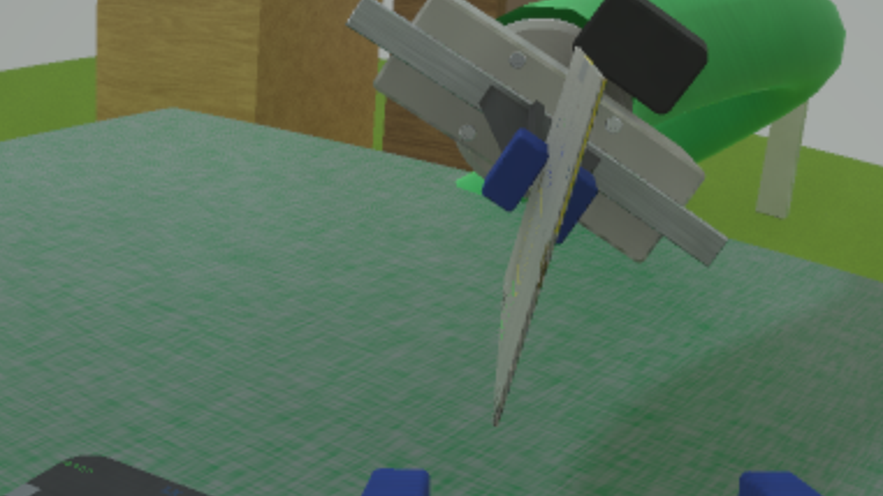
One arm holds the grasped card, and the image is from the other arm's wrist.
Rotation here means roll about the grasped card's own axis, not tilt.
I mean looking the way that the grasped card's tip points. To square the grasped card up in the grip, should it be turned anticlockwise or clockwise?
Anticlockwise

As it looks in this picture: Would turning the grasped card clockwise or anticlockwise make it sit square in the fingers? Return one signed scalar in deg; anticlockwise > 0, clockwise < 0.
-18

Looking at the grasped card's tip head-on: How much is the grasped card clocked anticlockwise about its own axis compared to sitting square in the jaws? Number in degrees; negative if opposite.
18

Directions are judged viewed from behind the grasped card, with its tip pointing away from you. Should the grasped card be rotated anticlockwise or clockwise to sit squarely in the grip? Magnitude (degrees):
18° anticlockwise
